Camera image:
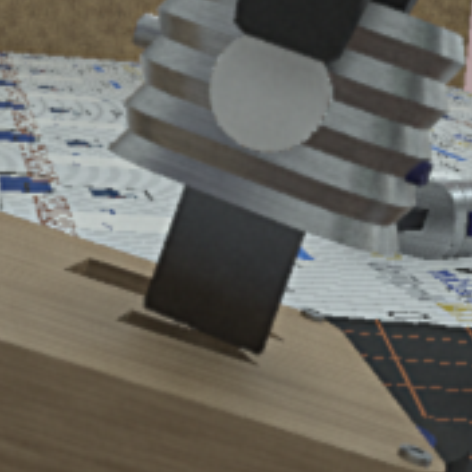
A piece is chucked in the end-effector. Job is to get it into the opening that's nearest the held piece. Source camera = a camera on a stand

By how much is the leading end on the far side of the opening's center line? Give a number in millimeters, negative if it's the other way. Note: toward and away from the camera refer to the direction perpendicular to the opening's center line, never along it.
-2.6

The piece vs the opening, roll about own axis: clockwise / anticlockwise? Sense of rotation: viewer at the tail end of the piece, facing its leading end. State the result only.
clockwise

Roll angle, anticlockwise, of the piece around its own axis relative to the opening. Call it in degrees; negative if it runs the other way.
-22

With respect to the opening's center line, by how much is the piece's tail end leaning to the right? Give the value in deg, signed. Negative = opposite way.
0
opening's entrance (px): [185, 334]
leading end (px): [208, 328]
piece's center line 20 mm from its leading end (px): [252, 203]
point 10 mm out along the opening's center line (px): [207, 272]
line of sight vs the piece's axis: 78 degrees
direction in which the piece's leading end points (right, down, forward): [-0.34, 0.94, 0.02]
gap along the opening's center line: 2.5 mm
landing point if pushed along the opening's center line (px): [202, 344]
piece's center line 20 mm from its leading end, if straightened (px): [252, 203]
